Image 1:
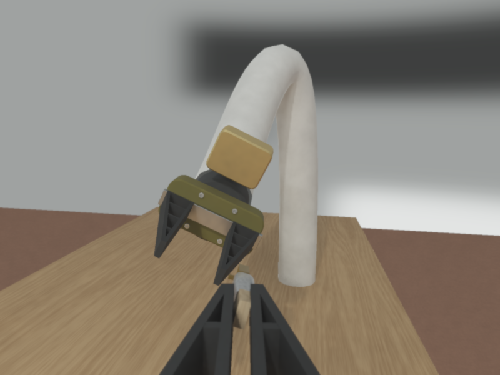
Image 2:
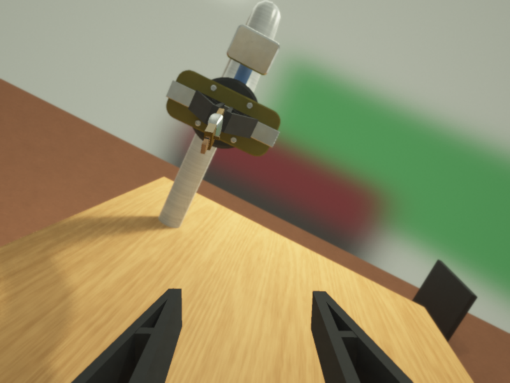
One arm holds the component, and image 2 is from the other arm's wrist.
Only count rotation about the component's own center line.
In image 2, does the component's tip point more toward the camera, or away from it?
toward
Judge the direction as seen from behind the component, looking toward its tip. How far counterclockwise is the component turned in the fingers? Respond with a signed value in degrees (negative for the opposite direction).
-14
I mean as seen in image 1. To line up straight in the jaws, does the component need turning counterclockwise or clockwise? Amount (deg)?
counterclockwise, 14 deg
